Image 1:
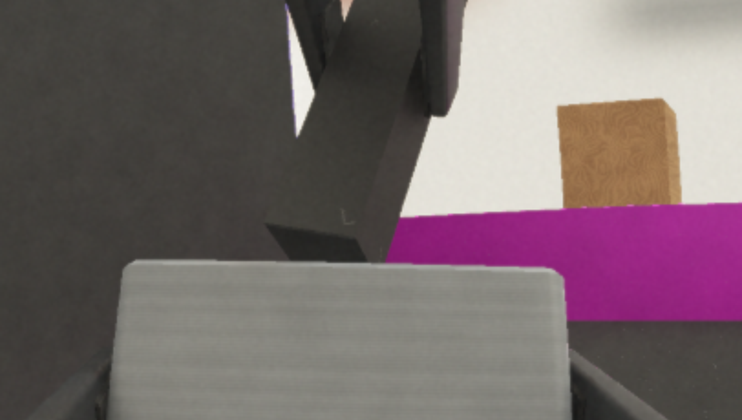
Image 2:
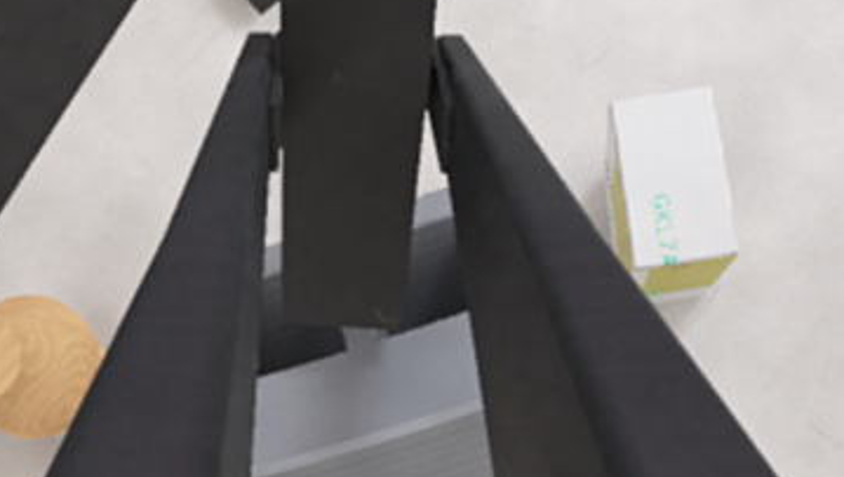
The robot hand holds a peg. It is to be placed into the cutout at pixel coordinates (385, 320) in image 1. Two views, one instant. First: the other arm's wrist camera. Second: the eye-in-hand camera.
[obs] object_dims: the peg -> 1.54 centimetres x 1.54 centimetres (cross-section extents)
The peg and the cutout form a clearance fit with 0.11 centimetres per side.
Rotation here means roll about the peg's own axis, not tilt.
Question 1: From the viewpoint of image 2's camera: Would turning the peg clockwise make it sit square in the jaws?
no
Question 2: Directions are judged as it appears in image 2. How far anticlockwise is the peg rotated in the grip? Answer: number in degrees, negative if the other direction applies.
-5
